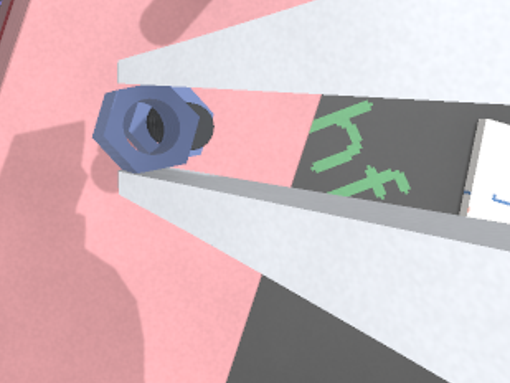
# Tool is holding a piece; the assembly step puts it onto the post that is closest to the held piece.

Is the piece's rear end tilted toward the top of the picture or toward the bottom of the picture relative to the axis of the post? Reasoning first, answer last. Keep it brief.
Leading end at [137, 128]
10 mm back along its center line: [158, 125]
If it were straight, that would be at [158, 134]
The difference has a component of 8.7 px toward the top of the picture
At about 6.77 px/mm, that's 8.7 / 6.77 = 1.3 mm
Its rear end leans asin(1.3 / 10) = 7° that way, so its leading end points toward the bottom of the picture
=> Up
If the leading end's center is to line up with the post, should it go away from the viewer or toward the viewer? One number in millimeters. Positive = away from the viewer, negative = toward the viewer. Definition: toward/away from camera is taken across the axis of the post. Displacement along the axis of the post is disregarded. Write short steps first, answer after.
Leading end at [137, 128], post at [190, 126]
Gap along the axis ≈ 3.2 mm
Pushed straight on, it lands at [130, 126]
Its miss has a component of 58.2 px toward the viewer
Scale that way ≈ 6.27 px/mm
Offset = 58.2 / 6.27 = 9.3 mm
=> +9.3
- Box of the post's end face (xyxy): [166, 103, 214, 150]
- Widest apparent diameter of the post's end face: 48 px
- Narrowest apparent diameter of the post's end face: 47 px
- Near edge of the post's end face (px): [167, 120]
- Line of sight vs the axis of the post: 21°
